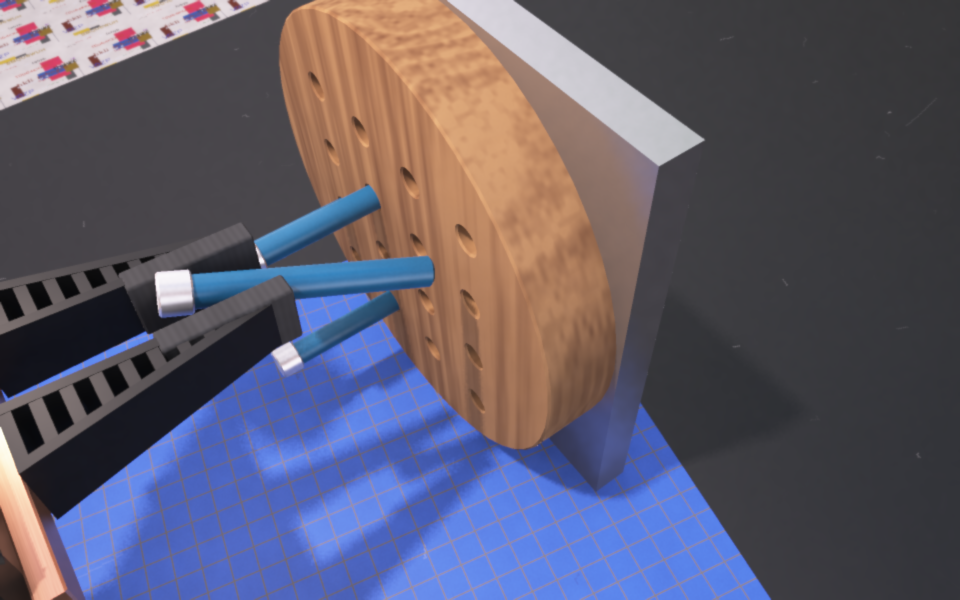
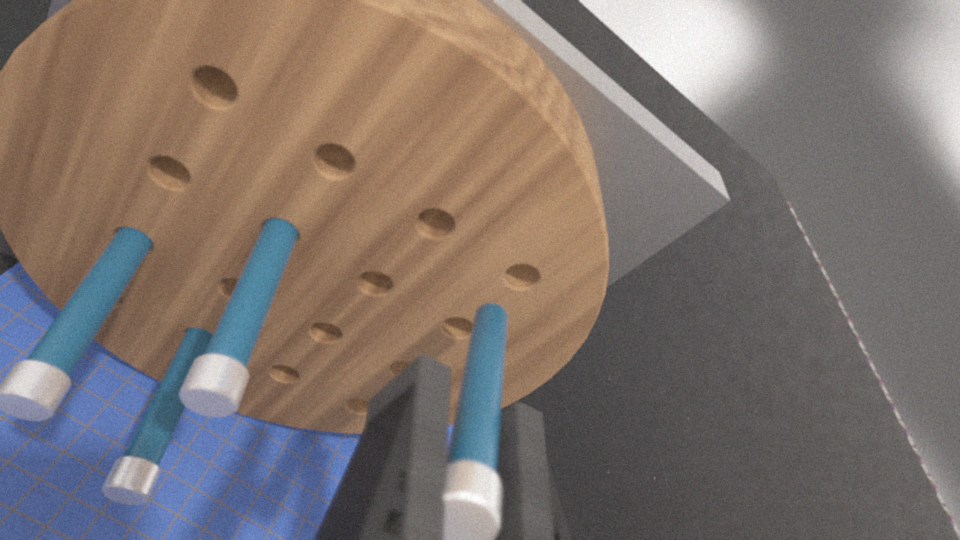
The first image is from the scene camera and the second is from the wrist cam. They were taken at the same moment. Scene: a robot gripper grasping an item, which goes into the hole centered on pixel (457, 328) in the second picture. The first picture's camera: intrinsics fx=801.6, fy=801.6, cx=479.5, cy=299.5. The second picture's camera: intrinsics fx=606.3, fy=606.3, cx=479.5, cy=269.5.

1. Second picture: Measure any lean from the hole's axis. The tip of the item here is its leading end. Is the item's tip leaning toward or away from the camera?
It's leaning away from the camera.
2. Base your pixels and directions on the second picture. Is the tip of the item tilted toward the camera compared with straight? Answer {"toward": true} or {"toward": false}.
{"toward": false}
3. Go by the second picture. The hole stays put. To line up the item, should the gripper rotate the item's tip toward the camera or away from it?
Rotate the tip 22.7° toward the camera.
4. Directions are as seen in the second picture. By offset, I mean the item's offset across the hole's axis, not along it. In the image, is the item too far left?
No
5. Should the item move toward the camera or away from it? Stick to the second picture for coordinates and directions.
away
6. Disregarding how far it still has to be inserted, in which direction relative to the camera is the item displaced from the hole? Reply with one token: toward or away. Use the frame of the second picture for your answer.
toward
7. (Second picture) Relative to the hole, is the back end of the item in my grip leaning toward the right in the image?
No
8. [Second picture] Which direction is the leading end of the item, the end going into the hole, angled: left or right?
right
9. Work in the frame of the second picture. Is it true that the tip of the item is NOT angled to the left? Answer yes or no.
yes
